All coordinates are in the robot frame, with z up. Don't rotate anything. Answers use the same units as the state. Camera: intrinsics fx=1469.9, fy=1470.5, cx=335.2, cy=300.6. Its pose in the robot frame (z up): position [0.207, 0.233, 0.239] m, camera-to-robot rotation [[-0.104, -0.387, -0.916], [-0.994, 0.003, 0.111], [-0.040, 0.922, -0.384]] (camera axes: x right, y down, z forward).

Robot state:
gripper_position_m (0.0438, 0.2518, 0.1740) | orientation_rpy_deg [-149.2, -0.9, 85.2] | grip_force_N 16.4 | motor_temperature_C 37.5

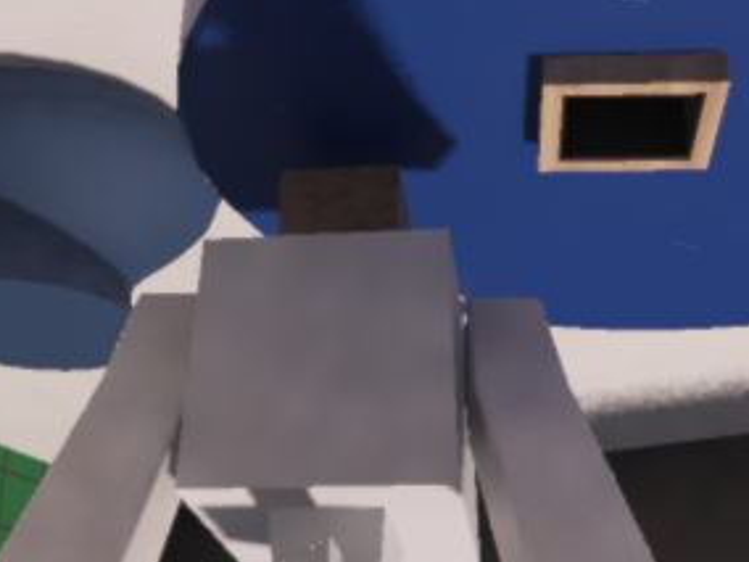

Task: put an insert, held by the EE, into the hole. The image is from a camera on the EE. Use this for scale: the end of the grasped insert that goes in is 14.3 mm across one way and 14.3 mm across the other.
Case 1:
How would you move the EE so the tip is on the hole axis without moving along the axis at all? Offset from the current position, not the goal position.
(0.0138, -0.0333, 0.0000)
